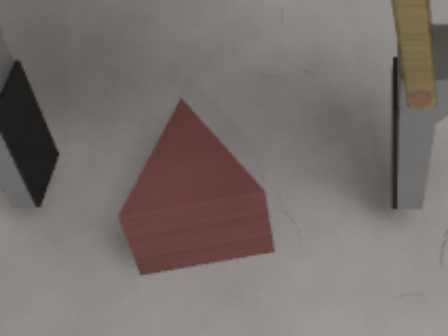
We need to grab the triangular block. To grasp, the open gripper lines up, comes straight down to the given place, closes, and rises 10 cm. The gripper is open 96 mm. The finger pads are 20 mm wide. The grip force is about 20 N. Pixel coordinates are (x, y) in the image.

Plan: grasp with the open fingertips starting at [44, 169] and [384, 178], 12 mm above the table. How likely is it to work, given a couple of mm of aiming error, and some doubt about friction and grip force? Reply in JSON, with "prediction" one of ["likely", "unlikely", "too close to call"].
{"prediction": "likely"}
